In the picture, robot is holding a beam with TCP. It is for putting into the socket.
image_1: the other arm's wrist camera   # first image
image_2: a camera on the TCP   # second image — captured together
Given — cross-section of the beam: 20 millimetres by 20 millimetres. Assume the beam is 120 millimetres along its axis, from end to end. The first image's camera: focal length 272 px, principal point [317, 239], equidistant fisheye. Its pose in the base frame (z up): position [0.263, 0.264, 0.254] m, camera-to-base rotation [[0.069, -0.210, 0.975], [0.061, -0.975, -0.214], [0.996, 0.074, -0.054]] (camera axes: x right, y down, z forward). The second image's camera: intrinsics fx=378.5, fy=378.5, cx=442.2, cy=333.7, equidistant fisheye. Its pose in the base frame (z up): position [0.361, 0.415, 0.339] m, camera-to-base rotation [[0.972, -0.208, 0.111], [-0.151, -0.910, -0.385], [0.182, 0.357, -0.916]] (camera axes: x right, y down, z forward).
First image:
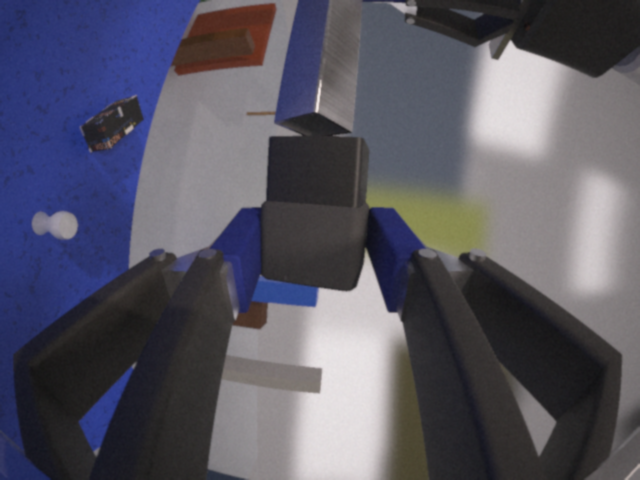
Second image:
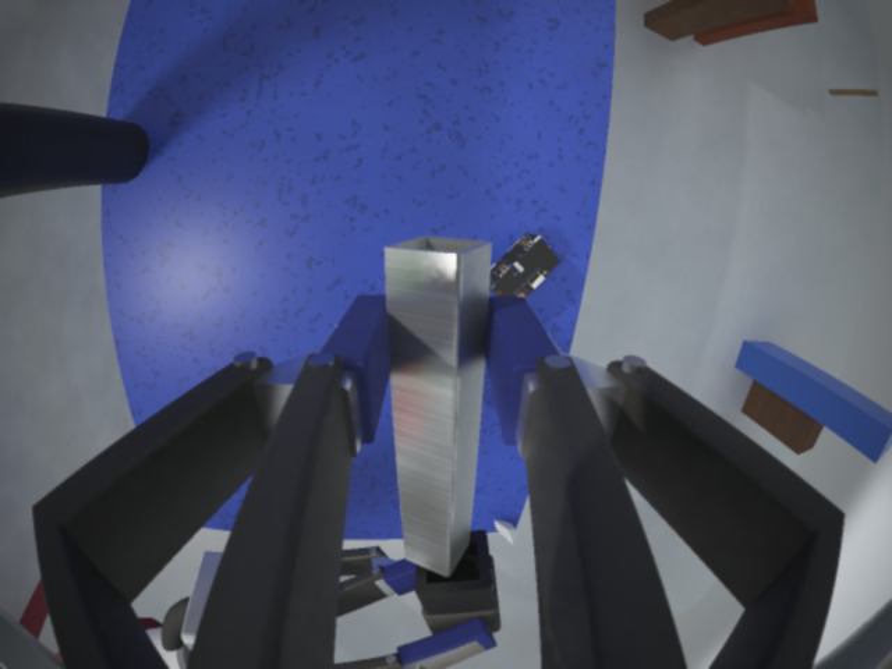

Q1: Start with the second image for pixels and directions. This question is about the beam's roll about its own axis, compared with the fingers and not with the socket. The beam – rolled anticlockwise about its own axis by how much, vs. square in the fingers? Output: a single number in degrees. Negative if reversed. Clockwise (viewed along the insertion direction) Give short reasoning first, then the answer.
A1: Across its tip, its midline runs from [416, 541] to [459, 559]
Square in the fingers, that would run from [413, 549] to [462, 550]
So it's rolled about 27° clockwise
Answer: -27
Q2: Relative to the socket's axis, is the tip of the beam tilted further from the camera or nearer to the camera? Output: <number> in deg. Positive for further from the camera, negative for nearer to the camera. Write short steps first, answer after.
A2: If it were straight, the beam would be seen about 36° from end-on
It's seen about 34° from end-on
Its rear end leans 36 - 34 = 2° nearer to the camera, so its tip points further from the camera
Answer: 2
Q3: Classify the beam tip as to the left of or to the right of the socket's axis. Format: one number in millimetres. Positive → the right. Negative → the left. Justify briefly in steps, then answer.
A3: Tip at [437, 550], socket at [452, 560]
Gap along the axis ≈ 4.8 mm
Pushed straight in, it lands at [439, 556]
Its miss has a component of 11.3 px to the left
Scale that way ≈ 2.42 px/mm
Offset = 11.3 / 2.42 = 4.7 mm
Answer: -4.7
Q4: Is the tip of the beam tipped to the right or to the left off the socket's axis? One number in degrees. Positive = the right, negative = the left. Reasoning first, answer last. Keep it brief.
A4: Tip at [437, 550]
50 mm back along its center line: [438, 465]
If it were straight, that would be at [413, 464]
The difference has a component of 24.1 px to the right
At about 3.09 px/mm, that's 24.1 / 3.09 = 7.8 mm
Its rear end leans asin(7.8 / 50) = 9° that way, so its tip points to the left
Answer: -9
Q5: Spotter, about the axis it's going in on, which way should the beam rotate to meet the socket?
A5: Counterclockwise
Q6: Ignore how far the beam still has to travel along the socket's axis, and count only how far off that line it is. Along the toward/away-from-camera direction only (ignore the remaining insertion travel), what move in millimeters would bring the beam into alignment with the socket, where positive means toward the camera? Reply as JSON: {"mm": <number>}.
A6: {"mm": 3.9}
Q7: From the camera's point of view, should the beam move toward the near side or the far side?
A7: Toward the near side.
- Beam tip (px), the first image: [313, 127]
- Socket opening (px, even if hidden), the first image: [324, 143]
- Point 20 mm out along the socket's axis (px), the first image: [327, 90]
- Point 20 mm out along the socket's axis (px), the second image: [445, 533]
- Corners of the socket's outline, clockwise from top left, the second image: [427, 543], [476, 538], [480, 579], [426, 583]
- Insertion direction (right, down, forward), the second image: [0.15, 0.91, 0.38]
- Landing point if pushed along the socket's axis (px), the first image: [312, 140]
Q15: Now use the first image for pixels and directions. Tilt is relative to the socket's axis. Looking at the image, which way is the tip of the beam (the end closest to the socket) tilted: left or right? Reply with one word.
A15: left
